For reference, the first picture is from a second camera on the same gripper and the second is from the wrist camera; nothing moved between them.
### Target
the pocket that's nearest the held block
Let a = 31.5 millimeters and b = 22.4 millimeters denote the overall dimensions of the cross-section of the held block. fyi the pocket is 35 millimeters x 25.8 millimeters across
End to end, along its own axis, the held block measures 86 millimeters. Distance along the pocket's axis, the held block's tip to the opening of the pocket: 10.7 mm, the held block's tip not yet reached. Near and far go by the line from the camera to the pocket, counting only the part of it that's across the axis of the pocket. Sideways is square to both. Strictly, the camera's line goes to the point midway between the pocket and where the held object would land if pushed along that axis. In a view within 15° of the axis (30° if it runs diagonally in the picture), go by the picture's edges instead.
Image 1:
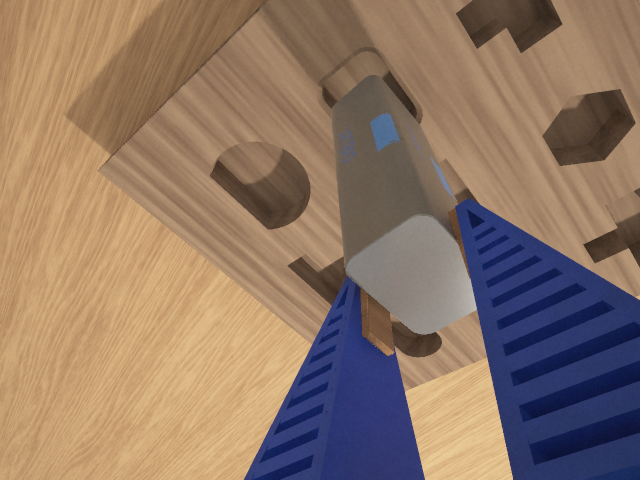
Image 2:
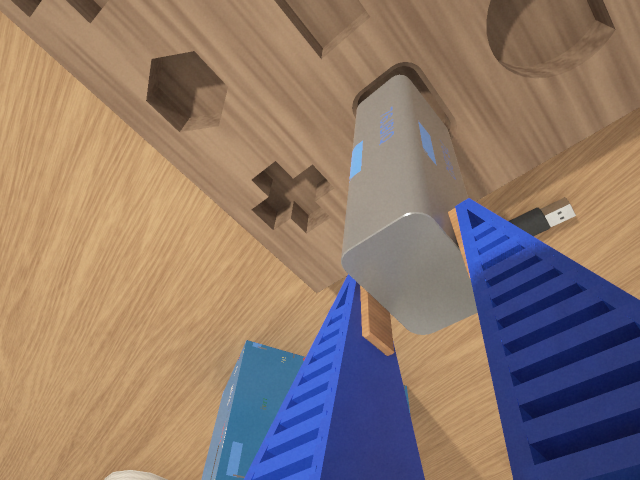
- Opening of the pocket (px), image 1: (369, 105)
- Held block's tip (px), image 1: (376, 122)
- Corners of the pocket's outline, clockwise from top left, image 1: (314, 91), (370, 45), (423, 118), (369, 156)
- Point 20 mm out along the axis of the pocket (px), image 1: (372, 126)
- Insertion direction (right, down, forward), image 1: [0.05, -0.60, 0.79]
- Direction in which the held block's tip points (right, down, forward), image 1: [-0.01, -0.61, 0.80]
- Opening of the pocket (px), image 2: (404, 118)
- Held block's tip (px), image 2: (402, 122)
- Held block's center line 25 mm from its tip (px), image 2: (405, 153)
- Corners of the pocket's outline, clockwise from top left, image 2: (351, 104), (408, 60), (457, 131), (402, 168)
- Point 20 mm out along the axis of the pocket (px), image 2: (410, 140)
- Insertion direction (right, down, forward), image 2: [0.05, -0.60, 0.79]
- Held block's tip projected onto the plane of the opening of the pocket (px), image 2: (399, 112)
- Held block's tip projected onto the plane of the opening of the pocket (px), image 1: (375, 111)
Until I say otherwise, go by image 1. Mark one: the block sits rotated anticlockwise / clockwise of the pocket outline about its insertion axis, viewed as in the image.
anticlockwise
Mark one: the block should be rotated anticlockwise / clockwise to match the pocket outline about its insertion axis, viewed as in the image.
clockwise
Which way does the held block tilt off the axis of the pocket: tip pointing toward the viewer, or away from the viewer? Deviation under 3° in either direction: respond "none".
none
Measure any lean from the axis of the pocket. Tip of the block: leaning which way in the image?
Left
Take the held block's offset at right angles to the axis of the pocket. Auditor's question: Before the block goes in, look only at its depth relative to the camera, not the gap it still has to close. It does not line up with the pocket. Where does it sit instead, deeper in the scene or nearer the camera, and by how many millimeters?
Deeper in the scene, 2.9 mm
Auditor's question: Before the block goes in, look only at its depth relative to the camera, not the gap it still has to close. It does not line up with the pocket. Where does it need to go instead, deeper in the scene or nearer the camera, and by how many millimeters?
Nearer the camera, 2.9 mm
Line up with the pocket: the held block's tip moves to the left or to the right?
Left
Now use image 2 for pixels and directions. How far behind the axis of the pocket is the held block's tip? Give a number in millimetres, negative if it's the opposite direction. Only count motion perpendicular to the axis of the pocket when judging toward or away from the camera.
-3.2
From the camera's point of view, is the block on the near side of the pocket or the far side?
The near side.
